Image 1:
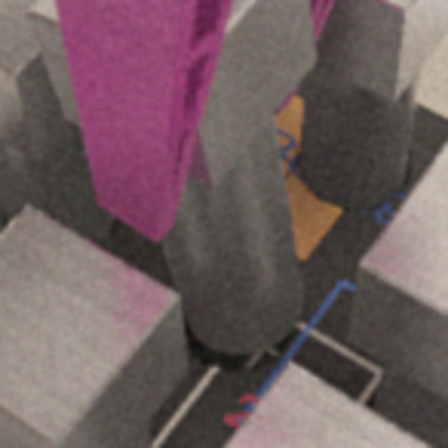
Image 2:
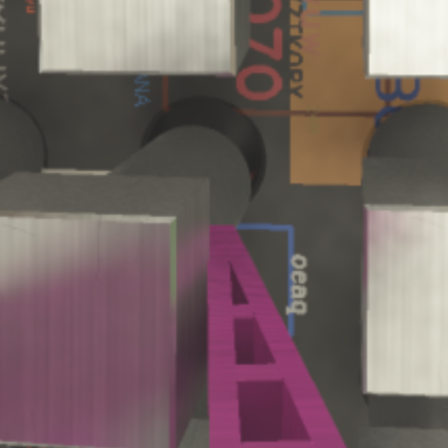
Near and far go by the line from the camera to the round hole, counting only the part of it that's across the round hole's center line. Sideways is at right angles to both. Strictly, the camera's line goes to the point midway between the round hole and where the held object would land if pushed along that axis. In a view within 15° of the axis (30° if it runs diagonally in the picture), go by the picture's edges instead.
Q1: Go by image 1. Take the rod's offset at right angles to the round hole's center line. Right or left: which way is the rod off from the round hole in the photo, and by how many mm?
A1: Right, 1.4 mm
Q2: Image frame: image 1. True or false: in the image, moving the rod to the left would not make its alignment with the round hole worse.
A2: True
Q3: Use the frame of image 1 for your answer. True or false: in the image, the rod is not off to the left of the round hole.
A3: True
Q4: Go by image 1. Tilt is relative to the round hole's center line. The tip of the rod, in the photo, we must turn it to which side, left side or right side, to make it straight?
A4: left
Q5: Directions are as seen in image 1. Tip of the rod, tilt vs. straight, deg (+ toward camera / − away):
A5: 1.9°
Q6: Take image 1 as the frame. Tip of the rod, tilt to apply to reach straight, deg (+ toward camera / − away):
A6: -1.9°
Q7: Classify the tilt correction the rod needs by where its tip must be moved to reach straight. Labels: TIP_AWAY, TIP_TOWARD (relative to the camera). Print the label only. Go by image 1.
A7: TIP_AWAY
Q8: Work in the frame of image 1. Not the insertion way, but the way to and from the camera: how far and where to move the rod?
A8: 1.8 mm farther from the camera
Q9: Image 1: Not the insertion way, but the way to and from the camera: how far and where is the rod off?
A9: 1.8 mm too close to the camera
